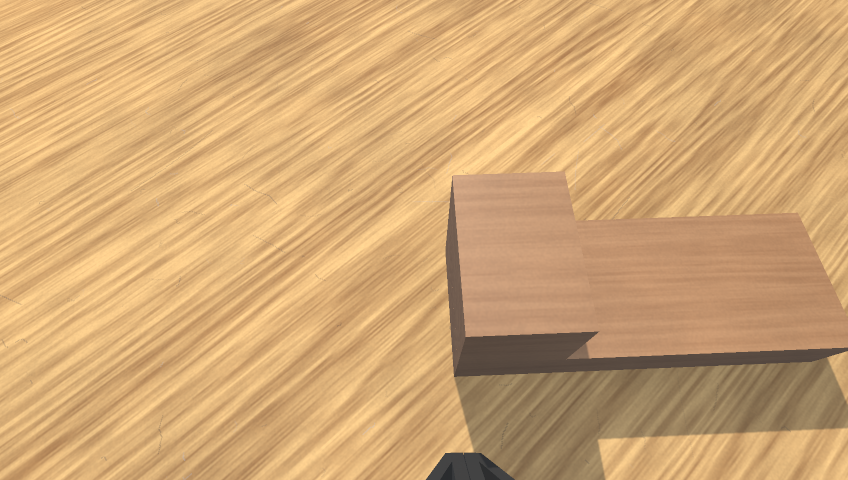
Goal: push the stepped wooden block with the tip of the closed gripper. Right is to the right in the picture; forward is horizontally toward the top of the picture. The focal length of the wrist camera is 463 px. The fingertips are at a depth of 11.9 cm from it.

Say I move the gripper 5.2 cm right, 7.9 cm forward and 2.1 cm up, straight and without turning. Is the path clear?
No

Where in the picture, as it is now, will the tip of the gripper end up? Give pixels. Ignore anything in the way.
[635, 166]

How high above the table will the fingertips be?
3.0 cm
